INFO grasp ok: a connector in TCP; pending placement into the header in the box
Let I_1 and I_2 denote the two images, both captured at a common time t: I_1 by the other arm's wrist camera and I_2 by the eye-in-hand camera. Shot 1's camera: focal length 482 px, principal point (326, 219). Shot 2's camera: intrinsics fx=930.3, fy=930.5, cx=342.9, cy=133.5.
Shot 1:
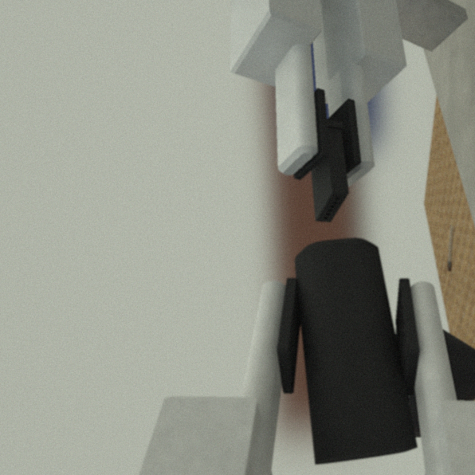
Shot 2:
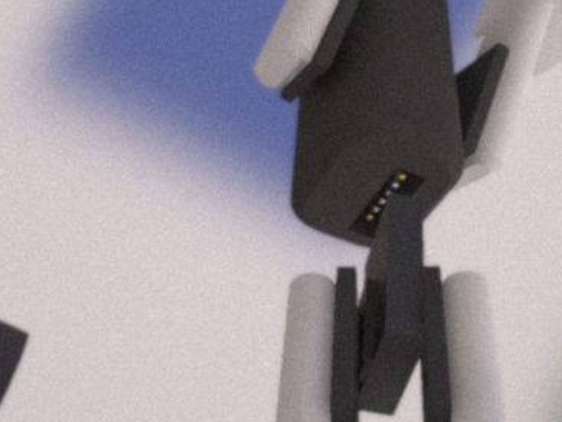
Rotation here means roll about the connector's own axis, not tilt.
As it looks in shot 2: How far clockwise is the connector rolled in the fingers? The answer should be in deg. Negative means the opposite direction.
14
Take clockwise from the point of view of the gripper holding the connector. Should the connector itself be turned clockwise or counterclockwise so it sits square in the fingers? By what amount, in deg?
Counterclockwise, 14°
